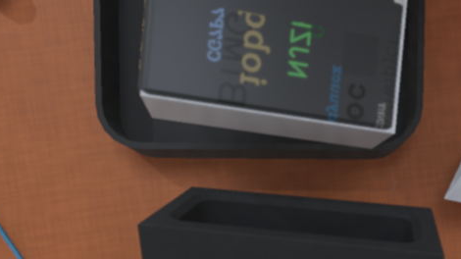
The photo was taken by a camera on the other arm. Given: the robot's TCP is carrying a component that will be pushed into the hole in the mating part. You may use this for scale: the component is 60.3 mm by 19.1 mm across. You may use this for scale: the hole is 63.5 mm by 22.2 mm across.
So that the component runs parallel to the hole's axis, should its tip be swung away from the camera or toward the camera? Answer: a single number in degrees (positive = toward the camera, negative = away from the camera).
-25
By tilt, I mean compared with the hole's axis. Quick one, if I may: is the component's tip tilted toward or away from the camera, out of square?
Toward
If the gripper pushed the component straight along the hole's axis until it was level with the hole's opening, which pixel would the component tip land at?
(268, 215)
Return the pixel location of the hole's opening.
(297, 214)
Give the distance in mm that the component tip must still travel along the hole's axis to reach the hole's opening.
23.9 mm
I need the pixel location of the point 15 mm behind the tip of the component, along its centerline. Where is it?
(273, 65)
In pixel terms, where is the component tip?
(268, 125)
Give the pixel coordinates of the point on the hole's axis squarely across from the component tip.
(300, 125)
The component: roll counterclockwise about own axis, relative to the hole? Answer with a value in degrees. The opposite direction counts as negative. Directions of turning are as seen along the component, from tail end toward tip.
19
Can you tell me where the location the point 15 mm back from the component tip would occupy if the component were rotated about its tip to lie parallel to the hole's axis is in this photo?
(268, 59)
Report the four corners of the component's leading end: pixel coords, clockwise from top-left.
(137, 94), (392, 133), (369, 148), (150, 117)
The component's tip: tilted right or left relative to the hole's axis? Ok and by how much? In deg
4 degrees left
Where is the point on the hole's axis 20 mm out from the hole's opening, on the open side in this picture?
(299, 141)
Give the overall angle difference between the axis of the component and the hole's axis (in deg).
25
